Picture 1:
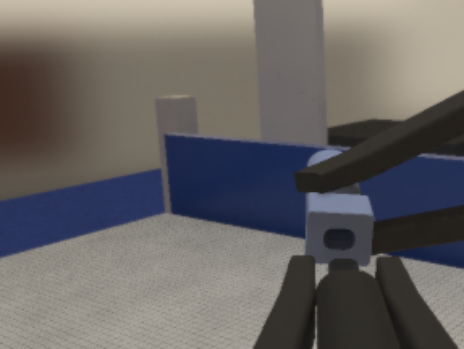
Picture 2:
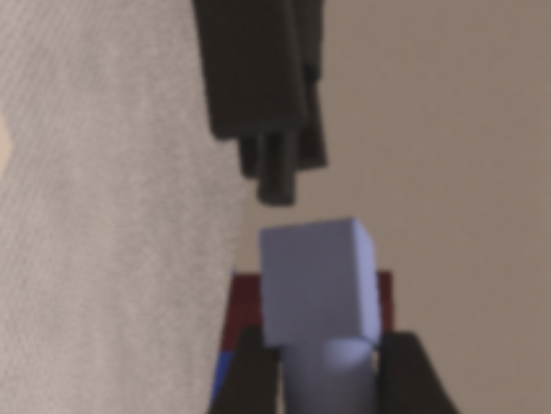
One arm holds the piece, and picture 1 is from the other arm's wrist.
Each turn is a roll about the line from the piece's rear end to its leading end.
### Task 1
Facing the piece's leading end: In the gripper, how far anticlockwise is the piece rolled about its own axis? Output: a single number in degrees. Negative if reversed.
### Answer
-14

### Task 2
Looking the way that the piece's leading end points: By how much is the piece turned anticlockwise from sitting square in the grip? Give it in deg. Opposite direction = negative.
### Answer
+14

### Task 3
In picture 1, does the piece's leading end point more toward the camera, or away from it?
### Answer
Toward

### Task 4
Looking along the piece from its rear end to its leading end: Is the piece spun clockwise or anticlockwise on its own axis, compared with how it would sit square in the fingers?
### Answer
Anticlockwise
